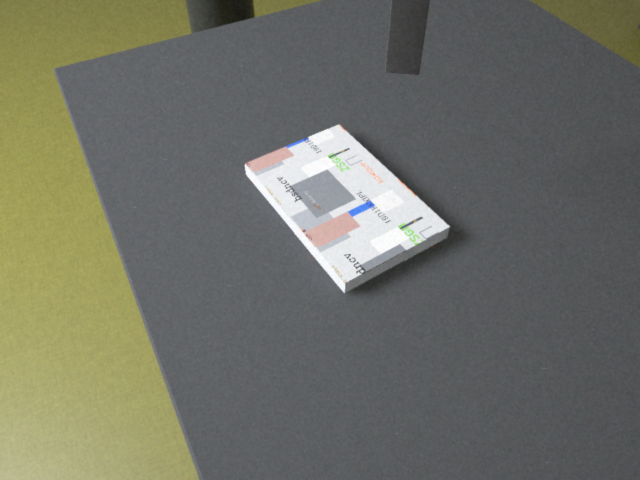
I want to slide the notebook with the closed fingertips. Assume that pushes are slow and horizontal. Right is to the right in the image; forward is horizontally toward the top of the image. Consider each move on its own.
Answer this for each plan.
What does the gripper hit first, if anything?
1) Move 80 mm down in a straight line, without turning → Nothing
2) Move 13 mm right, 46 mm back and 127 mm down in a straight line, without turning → The notebook
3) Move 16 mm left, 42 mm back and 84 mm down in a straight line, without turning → Nothing
